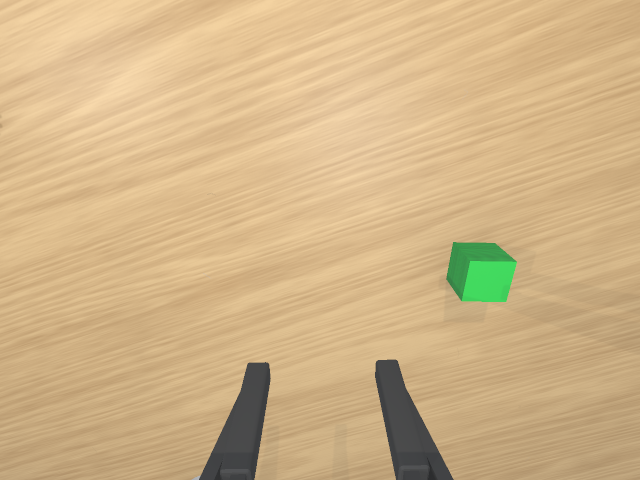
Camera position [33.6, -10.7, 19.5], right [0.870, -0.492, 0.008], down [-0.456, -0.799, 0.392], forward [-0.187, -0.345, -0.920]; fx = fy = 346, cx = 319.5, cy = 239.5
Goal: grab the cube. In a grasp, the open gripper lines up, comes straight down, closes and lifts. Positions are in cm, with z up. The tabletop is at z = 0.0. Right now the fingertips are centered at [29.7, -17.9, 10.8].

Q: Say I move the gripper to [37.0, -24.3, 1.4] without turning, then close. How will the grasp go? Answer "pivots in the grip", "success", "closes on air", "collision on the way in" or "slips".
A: success

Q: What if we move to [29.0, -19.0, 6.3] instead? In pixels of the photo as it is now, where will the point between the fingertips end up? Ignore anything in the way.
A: [318, 318]

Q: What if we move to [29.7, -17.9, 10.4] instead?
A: [322, 362]

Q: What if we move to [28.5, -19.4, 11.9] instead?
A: [312, 443]

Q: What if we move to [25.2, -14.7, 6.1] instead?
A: [195, 281]

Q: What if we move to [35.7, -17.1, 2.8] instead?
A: [418, 193]
